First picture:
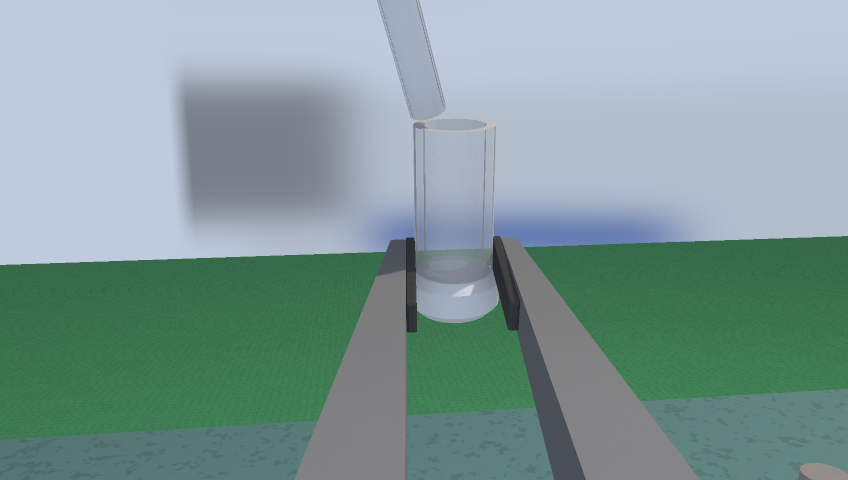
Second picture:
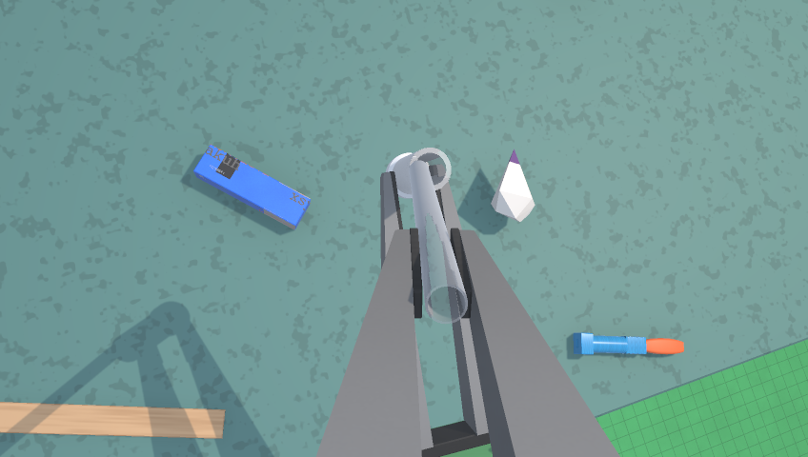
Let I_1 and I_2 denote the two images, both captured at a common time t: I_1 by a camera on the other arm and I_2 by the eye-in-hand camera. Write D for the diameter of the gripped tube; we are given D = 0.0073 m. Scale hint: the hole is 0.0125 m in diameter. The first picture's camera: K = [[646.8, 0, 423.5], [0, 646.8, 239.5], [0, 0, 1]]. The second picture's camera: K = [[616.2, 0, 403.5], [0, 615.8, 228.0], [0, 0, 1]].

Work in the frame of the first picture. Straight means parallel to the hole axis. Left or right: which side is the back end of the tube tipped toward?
Left
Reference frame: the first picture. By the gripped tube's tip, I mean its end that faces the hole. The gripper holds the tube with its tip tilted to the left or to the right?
The tip is tilted to the right.
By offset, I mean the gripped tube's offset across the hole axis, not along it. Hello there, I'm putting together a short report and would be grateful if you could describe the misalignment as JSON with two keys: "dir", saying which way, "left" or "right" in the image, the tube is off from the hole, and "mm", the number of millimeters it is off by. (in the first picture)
{"dir": "left", "mm": 5.2}
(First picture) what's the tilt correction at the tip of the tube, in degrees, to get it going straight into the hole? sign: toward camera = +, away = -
+13.7°
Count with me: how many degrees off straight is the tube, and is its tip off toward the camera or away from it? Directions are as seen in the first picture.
13.7 degrees, away from the camera.
